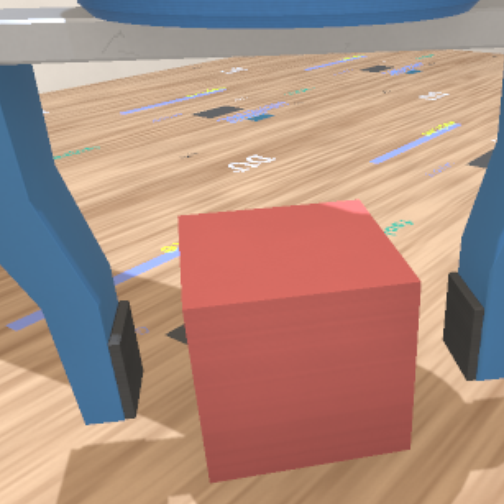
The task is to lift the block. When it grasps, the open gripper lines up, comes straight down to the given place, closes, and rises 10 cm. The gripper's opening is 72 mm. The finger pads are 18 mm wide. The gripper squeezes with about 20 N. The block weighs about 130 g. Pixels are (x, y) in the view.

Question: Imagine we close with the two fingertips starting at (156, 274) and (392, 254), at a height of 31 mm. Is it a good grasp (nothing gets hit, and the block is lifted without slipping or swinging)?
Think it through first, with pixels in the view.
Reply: Way in: clear.
The fingers overlap it by 19 mm from their tips.
Width at the pads: 52 mm
Once gripped, the pads press on it head-on.
Weight: about 130 g
Center of mass: (290, 329), 26 mm horizontally from the middle of where it's gripped
The pads can hold that.
Answer: Yes
